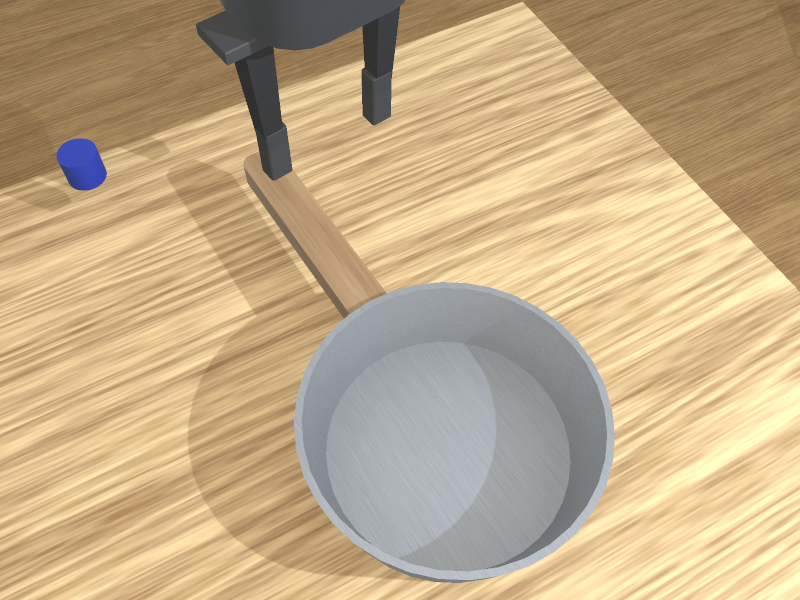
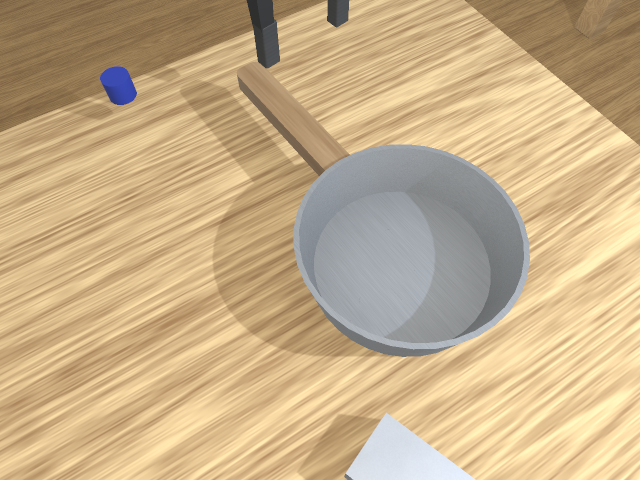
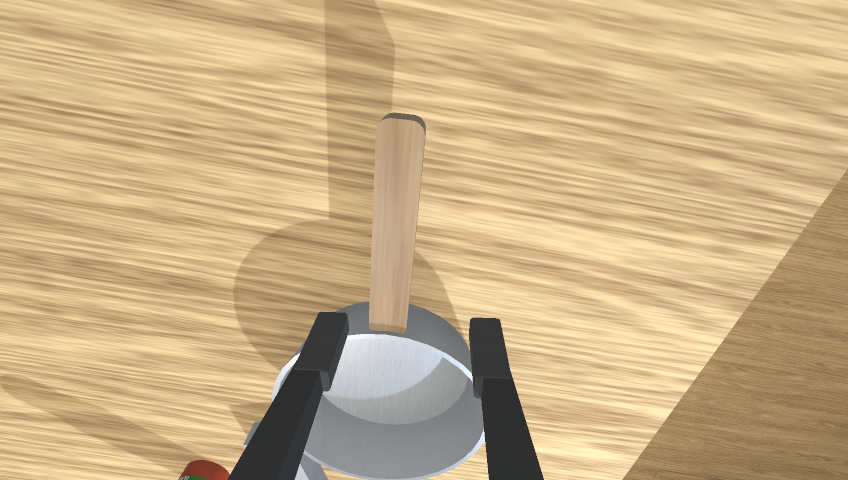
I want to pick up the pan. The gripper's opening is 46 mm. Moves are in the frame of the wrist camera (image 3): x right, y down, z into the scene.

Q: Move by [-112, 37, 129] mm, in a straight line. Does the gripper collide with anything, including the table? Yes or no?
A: Yes

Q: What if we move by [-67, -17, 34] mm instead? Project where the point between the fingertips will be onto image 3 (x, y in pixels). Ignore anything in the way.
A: [269, 272]

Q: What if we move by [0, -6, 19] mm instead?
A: [410, 301]

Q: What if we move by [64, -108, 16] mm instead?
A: [561, 60]

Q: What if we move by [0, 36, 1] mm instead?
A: [408, 418]

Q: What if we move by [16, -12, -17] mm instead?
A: [454, 299]

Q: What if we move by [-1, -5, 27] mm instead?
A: [407, 300]

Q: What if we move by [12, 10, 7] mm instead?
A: [440, 346]

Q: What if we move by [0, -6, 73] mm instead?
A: [413, 286]
